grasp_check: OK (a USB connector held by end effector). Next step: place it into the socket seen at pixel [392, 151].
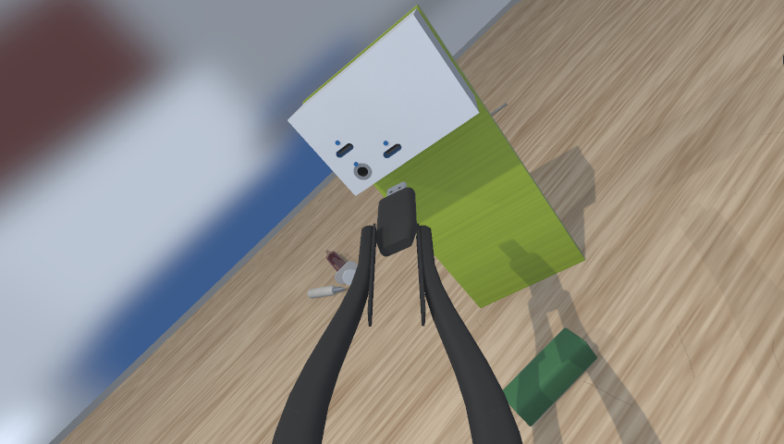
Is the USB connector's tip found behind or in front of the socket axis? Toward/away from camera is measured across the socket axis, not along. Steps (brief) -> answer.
Tip at (396, 187), socket at (392, 151)
Gap along the axis ≈ 20.0 mm
Pushed straight in, it lands at (401, 165)
Its miss has a component of 12.3 px away from the viewer
Scale that way ≈ 2.19 px/mm
Offset = 12.3 / 2.19 = 5.6 mm
So: Behind
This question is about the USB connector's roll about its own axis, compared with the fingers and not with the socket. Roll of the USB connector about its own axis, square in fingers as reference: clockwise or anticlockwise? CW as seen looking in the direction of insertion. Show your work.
Across its tip, its midline runs from (387, 192) to (406, 182)
Square in the fingers, that would run from (386, 187) to (407, 187)
So it's rolled about 31° anticlockwise
So: Anticlockwise
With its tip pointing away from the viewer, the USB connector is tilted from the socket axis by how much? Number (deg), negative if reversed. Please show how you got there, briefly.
If it were straight, the USB connector would be seen about 28° from end-on
It's seen about 33° from end-on
Its back end leans 33 - 28 = 5° away from the viewer, so its tip points toward the viewer
So: -5
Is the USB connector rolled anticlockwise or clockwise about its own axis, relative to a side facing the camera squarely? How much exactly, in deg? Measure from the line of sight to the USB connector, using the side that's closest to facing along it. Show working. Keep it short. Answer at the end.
Across its tip, its midline runs from (387, 192) to (406, 182)
Square to the camera, that would run from (386, 187) to (407, 187)
So it's rolled about 32° anticlockwise
So: Anticlockwise, 32 degrees
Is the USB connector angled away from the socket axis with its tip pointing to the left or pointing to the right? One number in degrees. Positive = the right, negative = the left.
-5
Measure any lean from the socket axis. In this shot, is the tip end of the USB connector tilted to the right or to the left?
It's tilted to the left.
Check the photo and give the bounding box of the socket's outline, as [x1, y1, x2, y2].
[383, 143, 401, 158]
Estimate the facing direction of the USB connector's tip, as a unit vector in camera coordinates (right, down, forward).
[0.01, -0.60, 0.80]
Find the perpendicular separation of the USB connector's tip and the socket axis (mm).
7.5 mm
